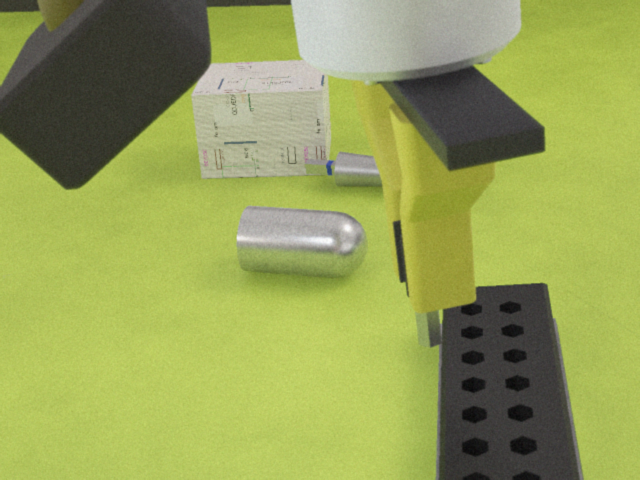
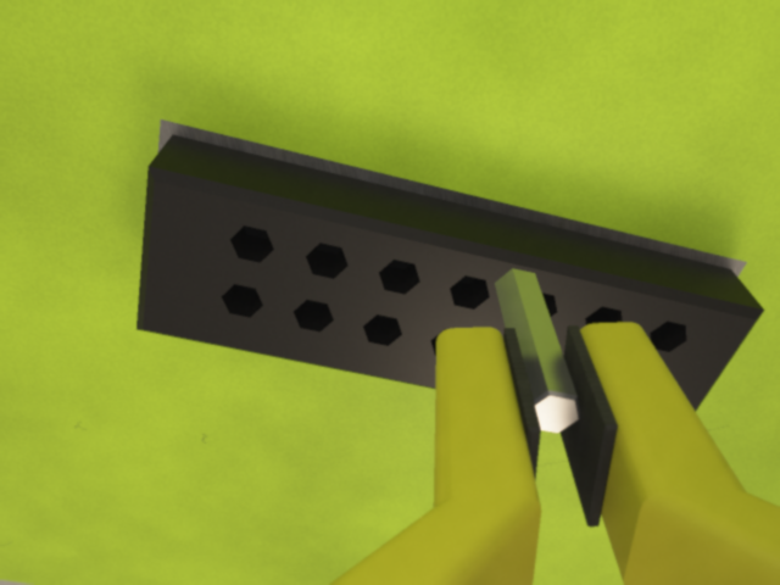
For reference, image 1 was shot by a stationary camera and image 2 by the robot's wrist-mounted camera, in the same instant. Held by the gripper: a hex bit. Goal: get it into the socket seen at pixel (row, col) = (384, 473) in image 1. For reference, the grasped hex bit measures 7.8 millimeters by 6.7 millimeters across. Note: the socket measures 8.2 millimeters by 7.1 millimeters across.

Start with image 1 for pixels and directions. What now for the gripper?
Move the hex bit 11.6 mm right and 3.5 mm closer to the camera. Then push it straight in.
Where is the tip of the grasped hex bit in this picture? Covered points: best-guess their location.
x=430, y=341
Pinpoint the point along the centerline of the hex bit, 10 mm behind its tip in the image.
x=427, y=313
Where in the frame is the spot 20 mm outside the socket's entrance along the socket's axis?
x=468, y=329
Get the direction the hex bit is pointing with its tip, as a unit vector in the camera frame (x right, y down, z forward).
[0.14, 0.88, 0.45]
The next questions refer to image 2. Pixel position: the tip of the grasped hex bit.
x=516, y=286
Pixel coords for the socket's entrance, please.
x=469, y=292
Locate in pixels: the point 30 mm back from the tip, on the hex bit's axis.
x=552, y=410
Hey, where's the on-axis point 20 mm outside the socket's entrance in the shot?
x=481, y=357
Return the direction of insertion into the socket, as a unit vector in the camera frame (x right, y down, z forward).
[-0.01, -0.54, 0.84]
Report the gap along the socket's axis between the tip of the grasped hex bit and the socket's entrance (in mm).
14.4 mm
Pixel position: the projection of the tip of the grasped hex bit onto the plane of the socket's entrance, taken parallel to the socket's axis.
x=504, y=244
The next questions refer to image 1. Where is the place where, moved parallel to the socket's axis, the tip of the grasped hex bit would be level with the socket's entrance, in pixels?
x=434, y=380
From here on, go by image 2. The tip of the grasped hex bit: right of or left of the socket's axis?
right
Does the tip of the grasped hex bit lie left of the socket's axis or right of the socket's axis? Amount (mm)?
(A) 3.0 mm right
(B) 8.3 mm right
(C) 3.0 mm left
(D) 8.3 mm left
B
